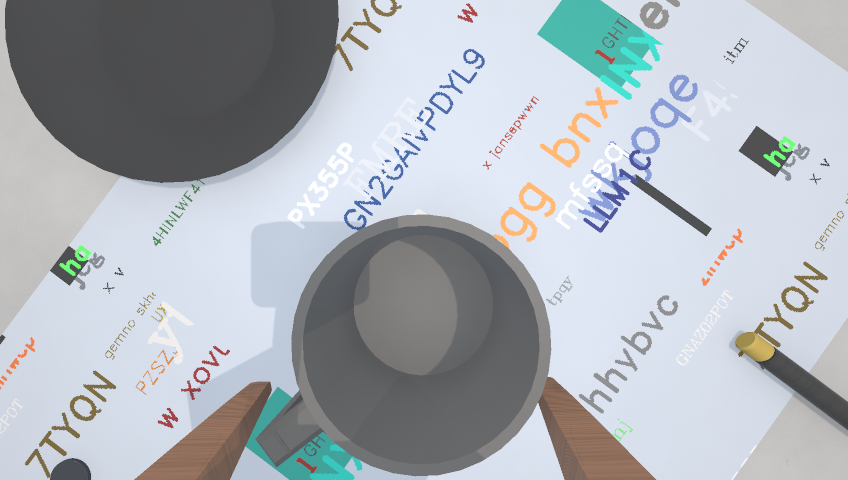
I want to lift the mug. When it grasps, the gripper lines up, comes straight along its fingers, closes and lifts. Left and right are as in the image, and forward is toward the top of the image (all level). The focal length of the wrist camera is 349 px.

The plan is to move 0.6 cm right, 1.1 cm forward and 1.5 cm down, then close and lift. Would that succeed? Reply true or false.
true

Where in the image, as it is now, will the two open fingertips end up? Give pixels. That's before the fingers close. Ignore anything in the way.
[303, 342] and [536, 338]

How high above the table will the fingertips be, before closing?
4.2 cm

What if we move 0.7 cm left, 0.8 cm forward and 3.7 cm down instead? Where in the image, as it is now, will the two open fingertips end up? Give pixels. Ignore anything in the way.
[291, 336] and [493, 332]
